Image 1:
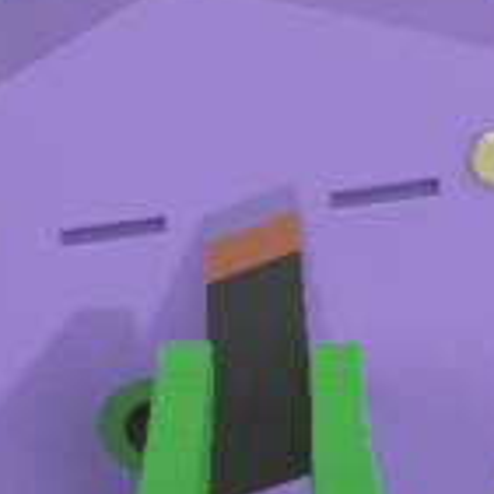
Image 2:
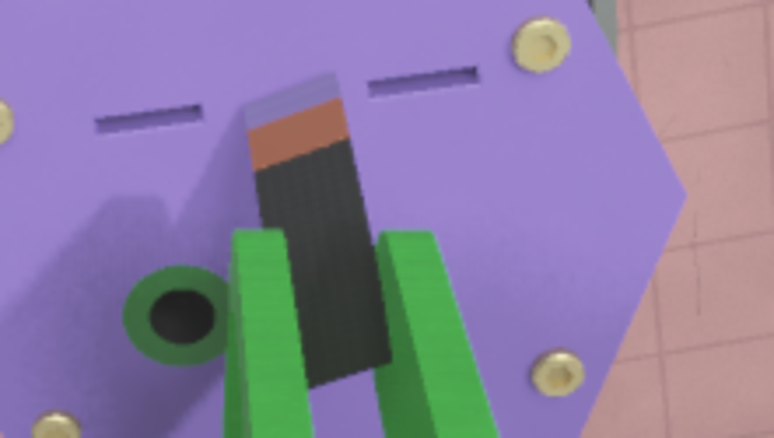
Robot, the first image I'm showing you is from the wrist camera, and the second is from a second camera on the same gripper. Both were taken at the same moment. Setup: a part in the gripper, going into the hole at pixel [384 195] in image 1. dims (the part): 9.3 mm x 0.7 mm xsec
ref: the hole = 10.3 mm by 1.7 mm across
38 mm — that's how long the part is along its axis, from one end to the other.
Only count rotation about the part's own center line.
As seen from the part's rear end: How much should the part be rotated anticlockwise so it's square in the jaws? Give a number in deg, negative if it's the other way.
-24

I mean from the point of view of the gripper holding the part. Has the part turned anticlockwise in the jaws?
Yes

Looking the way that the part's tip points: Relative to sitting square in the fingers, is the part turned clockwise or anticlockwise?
Anticlockwise

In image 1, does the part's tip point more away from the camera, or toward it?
Away
